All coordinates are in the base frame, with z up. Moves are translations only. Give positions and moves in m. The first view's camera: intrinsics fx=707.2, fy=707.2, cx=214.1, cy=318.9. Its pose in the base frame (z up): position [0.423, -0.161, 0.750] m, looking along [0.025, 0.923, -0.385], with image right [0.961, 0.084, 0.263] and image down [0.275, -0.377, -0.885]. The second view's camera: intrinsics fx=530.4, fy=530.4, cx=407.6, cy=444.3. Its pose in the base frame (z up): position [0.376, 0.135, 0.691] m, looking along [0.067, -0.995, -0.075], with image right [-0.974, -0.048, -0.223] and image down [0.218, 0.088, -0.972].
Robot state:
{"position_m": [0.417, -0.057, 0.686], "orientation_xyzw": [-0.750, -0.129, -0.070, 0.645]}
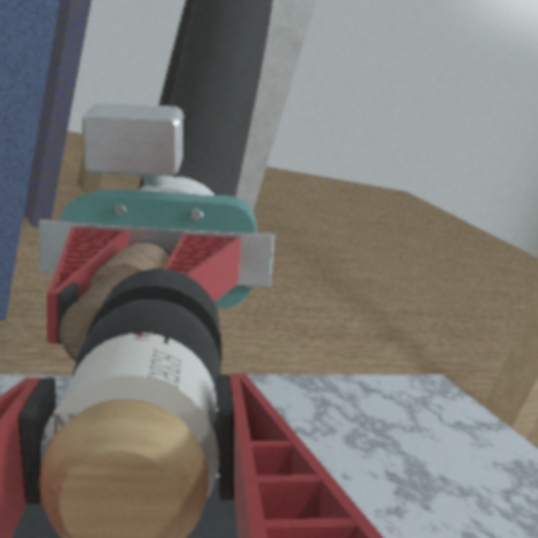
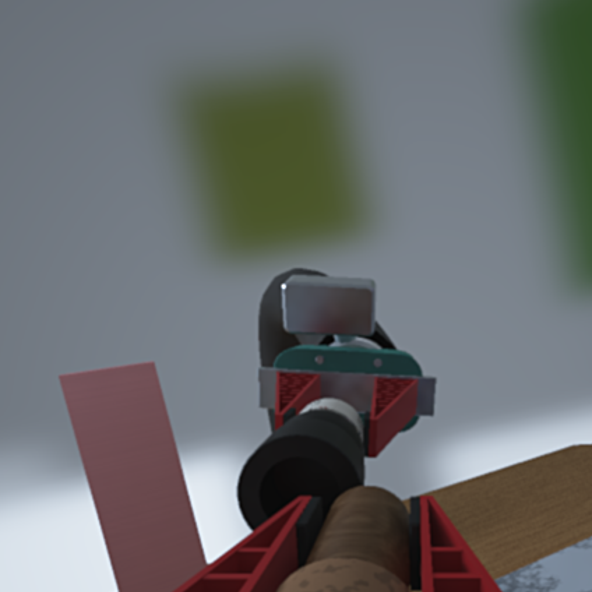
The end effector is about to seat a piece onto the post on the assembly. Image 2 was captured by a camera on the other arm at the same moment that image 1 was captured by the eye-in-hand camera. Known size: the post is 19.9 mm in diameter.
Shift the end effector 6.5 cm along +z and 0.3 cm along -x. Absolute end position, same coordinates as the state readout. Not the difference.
[0.414, -0.057, 0.751]
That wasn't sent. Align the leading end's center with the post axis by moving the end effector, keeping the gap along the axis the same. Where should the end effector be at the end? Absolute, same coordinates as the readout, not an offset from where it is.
[0.401, -0.058, 0.677]
